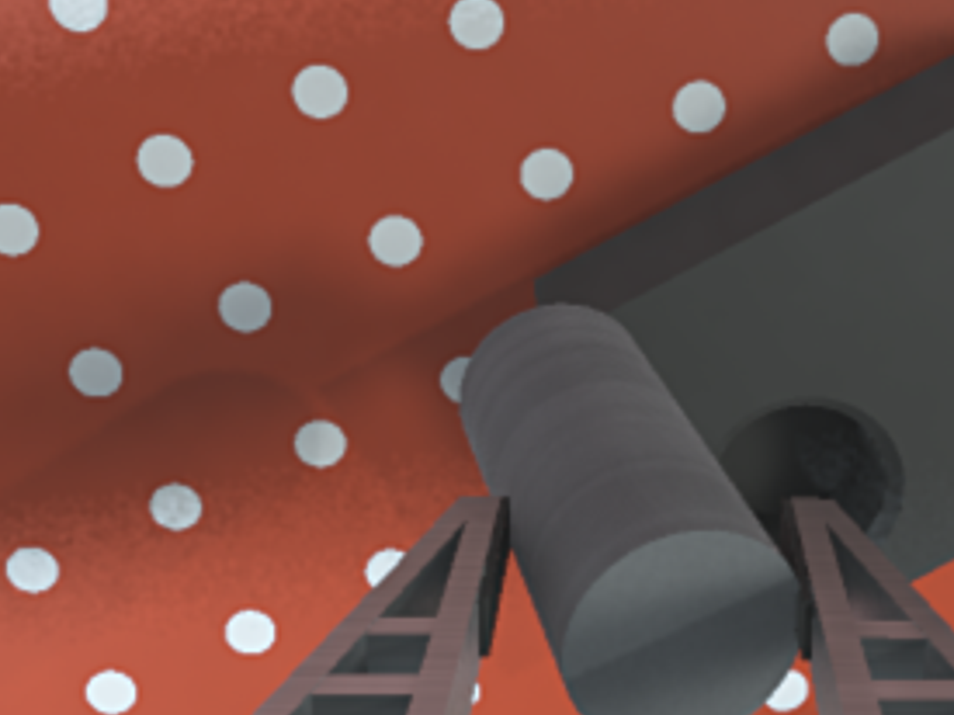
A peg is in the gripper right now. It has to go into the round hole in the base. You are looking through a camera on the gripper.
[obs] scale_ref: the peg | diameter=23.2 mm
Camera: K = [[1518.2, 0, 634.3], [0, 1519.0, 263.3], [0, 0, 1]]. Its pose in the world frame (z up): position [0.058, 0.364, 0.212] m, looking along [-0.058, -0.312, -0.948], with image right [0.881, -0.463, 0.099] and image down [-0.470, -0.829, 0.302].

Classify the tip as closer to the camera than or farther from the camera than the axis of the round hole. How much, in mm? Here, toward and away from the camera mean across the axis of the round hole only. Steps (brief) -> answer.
Tip at [553, 392], round hole at [802, 493]
Gap along the axis ≈ 12.6 mm
Pushed straight in, it lands at [548, 355]
Its miss has a component of 208.0 px closer to the camera
Scale that way ≈ 6.91 px/mm
Offset = 208.0 / 6.91 = 30.1 mm
Final answer: closer, 30.1 mm
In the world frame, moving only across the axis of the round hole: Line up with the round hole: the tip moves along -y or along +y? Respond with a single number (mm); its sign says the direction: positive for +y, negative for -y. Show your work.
Move right ≈ 26.5 mm, along [0.98, -0.20, 0.00]
Move farther from the camera ≈ 30.1 mm, along [-0.20, -0.98, 0.00]
y: 26.5 × -0.2 + 30.1 × -0.98 = -34.8 mm
Final answer: -34.8
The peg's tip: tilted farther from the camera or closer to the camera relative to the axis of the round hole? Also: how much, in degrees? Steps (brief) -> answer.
If it were straight, the peg would be seen about 23° from end-on
It's seen about 29° from end-on
Its back end leans 29 - 23 = 6° farther from the camera, so its tip points closer to the camera
Final answer: closer, 6°
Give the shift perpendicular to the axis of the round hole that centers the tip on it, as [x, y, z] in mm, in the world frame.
[20.1, -34.7, 0.0]
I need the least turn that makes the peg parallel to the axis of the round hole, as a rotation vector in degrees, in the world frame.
[-8, -7, 0]
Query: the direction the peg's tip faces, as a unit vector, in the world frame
[-0.13, 0.14, -0.98]
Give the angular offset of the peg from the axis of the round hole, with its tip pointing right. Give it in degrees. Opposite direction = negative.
-9
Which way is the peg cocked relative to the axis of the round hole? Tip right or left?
left
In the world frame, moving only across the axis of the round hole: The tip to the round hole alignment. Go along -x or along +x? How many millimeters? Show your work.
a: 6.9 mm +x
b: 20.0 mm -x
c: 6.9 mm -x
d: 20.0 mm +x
Move right ≈ 26.5 mm, along [0.98, -0.20, 0.00]
Move farther from the camera ≈ 30.1 mm, along [-0.20, -0.98, 0.00]
x: 26.5 × 0.98 + 30.1 × -0.2 = 20.0 mm
Final answer: d
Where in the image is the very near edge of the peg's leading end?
[526, 310]
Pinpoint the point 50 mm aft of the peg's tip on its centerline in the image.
[678, 627]
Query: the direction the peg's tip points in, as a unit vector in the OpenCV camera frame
[-0.28, -0.36, 0.89]
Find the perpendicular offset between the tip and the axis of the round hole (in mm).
40.1 mm
